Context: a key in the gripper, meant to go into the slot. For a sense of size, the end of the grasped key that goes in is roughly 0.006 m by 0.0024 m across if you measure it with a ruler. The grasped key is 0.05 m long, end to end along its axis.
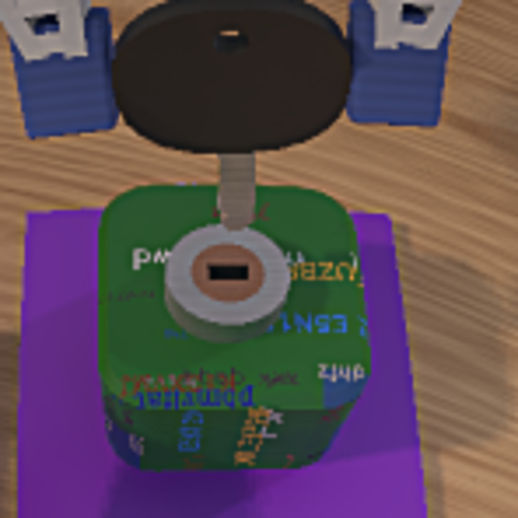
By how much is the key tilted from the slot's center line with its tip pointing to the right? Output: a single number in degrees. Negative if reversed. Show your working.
Tip at [234, 225]
30 mm back along its center line: [232, 106]
If it were straight, that would be at [256, 98]
The difference has a component of 22.6 px to the left
At about 8.01 px/mm, that's 22.6 / 8.01 = 2.8 mm
Its back end leans asin(2.8 / 30) = 5° that way, so its tip points to the right
Answer: 5
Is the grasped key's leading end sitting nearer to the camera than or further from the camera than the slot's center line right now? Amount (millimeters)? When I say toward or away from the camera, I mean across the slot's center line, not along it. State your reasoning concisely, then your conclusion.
Tip at [234, 225], slot at [228, 272]
Gap along the axis ≈ 8.6 mm
Pushed straight in, it lands at [229, 254]
Its miss has a component of 17.6 px further from the camera
Scale that way ≈ 4.84 px/mm
Offset = 17.6 / 4.84 = 3.6 mm
Answer: Further, 3.6 mm
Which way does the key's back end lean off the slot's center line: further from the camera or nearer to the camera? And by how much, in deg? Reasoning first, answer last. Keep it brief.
If it were straight, the key would be seen about 36° from end-on
It's seen about 33° from end-on
Its back end leans 36 - 33 = 3° nearer to the camera, so its tip points further from the camera
Answer: Nearer, 3°
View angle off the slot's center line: 33°
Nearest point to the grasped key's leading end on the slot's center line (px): [233, 243]
